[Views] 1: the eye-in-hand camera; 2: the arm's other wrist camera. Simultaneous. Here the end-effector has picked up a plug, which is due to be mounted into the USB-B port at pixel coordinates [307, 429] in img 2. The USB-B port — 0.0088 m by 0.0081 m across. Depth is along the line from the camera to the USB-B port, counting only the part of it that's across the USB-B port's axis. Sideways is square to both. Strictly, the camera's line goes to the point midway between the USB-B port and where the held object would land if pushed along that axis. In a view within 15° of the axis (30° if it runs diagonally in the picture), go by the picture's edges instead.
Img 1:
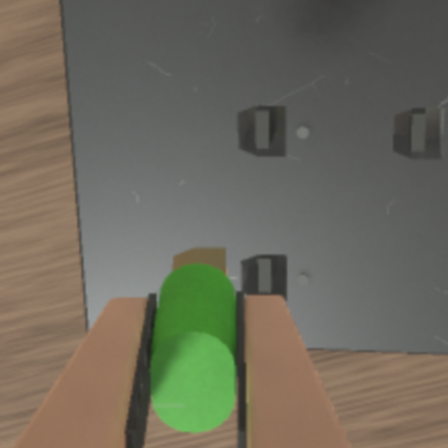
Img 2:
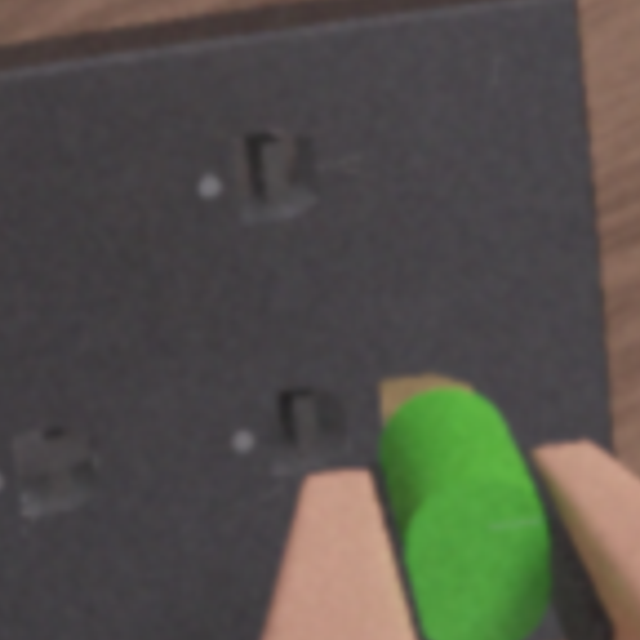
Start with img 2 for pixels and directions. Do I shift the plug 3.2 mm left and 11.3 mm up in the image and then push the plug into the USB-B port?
No. That move goes the wrong way. Swing the plug's back end 8° right, pivoting on its tip. Shift the plug 3.2 mm left and 11.3 mm down in the image. Then slide it straight in.
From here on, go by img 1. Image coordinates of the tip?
[200, 273]
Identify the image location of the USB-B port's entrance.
[261, 131]
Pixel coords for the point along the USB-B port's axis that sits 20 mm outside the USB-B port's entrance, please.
[246, 167]
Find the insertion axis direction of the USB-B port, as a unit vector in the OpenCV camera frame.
[0.11, -0.37, 0.92]
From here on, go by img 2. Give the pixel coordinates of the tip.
[427, 421]
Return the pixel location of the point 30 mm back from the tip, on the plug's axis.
[475, 558]
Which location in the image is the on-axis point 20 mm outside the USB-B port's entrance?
[348, 492]
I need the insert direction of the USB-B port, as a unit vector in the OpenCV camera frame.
[-0.10, -0.23, 0.97]
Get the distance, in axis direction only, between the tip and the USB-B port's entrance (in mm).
35.2 mm
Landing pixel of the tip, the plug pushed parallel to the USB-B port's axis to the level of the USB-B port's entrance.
[341, 321]
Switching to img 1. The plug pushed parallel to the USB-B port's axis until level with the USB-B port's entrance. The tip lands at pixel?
[235, 191]
